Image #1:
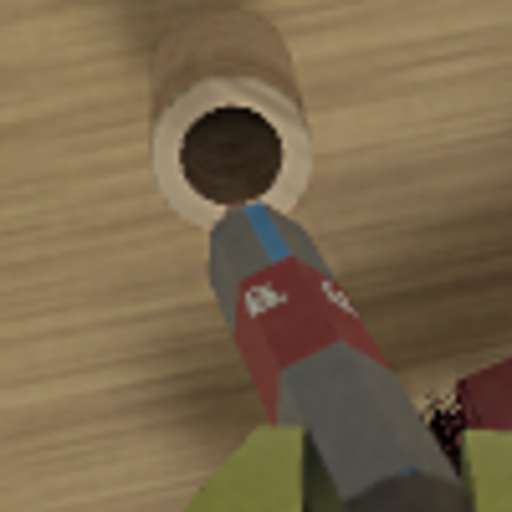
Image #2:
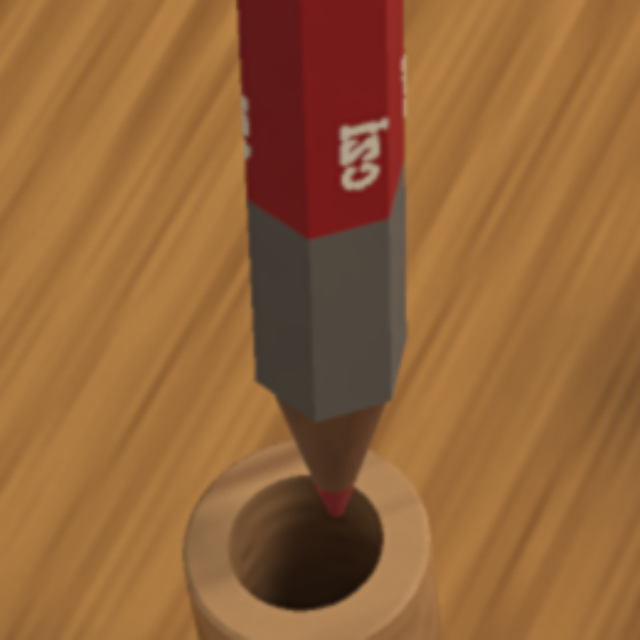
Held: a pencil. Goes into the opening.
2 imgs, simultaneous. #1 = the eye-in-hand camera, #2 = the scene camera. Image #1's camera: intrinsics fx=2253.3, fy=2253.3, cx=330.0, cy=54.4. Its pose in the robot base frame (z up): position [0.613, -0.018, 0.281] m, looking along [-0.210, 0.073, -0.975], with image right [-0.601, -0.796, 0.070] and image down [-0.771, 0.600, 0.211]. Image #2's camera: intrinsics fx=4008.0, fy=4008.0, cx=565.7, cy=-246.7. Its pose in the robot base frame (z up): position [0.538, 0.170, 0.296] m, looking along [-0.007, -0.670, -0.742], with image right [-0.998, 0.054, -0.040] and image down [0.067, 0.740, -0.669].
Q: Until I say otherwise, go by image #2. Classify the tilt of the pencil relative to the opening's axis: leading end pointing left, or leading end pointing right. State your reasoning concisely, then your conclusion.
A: Leading end at (335, 510)
50 mm back along its center line: (321, 25)
If it were straight, that would be at (269, 84)
The difference has a component of 61.5 px right
At about 16.04 px/mm, that's 61.5 / 16.04 = 3.8 mm
Its tail end leans asin(3.8 / 50) = 4° that way, so its leading end points left
Answer: Left

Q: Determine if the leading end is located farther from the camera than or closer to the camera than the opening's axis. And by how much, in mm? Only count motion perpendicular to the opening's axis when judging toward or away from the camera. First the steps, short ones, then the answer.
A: Image #2: leading end at (335, 510), opening at (305, 542)
Image #1: leading end at (232, 207), opening at (231, 156)
Let g be the gap along the axis, d the offset away from image #2's camera, and s the offset to the right in image #2
s ≈ 2.5 mm
In image #2 it looks 1.8 mm out along the axis: 0.52 g + 0.85 d - 0.01 s = 1.8
In image #1 it looks 5.5 mm out along the axis: 0.26 g - 0.61 d + 0.75 s = 5.5
Solving: g = 7.8 mm, d = -2.6 mm
Answer: 2.6 mm closer

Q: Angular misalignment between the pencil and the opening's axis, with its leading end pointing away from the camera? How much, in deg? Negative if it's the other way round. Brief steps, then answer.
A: Leading end at (335, 510)
50 mm back along its center line: (321, 25)
If it were straight, that would be at (269, 84)
The difference has a component of 52.6 px farther from the camera
At about 12.6 px/mm, that's 52.6 / 12.6 = 4.2 mm
Its tail end leans asin(4.2 / 50) = 5° that way, so its leading end points closer to the camera
Answer: -5

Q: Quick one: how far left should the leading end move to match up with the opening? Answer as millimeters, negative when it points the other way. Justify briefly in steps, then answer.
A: Leading end at (335, 510), opening at (305, 542)
Gap along the axis ≈ 7.8 mm
Pushed straight in, it lands at (344, 567)
Its miss has a component of 34.4 px right
Scale that way ≈ 13.76 px/mm
Offset = 34.4 / 13.76 = 2.5 mm
Answer: +2.5
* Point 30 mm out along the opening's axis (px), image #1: (239, 234)
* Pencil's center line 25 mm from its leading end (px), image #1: (268, 276)
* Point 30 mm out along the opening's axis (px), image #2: (266, 310)
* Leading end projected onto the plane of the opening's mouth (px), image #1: (230, 187)

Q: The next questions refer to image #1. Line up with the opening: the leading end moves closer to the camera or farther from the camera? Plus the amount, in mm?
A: 3.6 mm closer

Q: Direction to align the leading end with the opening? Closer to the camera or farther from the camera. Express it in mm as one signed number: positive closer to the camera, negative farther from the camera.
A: +3.6
